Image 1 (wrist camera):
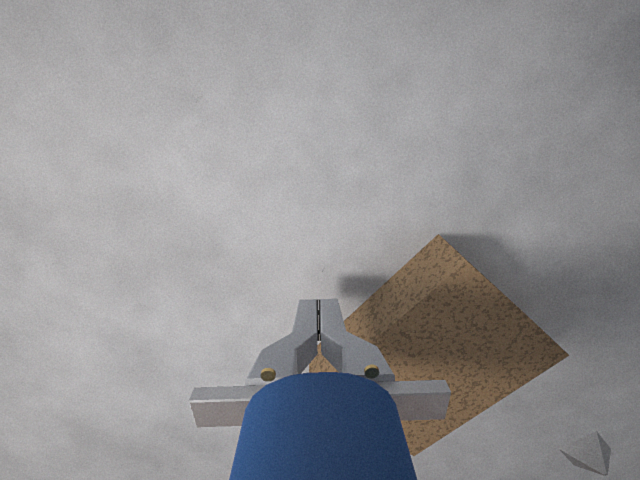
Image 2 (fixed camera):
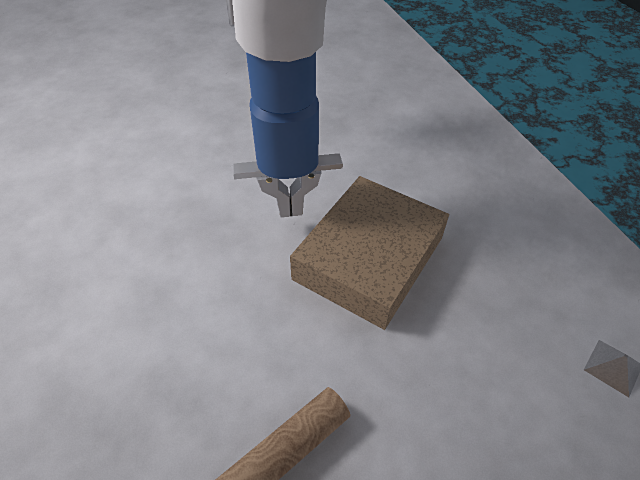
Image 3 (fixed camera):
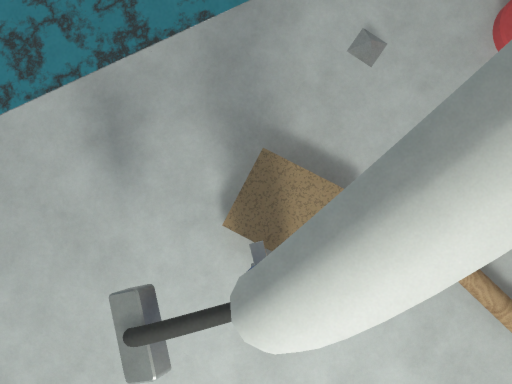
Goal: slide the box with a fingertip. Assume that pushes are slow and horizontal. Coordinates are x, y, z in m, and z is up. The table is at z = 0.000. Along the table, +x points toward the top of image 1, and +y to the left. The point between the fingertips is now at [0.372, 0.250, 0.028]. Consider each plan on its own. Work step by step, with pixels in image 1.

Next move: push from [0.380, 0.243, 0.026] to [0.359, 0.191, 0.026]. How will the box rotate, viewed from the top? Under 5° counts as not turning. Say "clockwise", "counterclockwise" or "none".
Center of mass: [425, 353]
Path: [331, 294] to [423, 324]
Looking along the push, its line passes 0.025 m left of the center of mass.
Pushing on the left turns it clockwise.
Answer: clockwise

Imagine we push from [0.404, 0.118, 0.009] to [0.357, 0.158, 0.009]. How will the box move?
Center of mass: [425, 353]
Path: [554, 238] to [466, 308]
The line of the push goes through the center of mass.
That leaves almost no lever to turn it.
Answer: It slides along with almost no turn.

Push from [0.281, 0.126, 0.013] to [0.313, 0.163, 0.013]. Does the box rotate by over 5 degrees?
Center of mass: [425, 353]
Path: [491, 398] to [448, 366]
The line of the push goes through the center of mass.
That leaves almost no lever to turn it.
Answer: No.
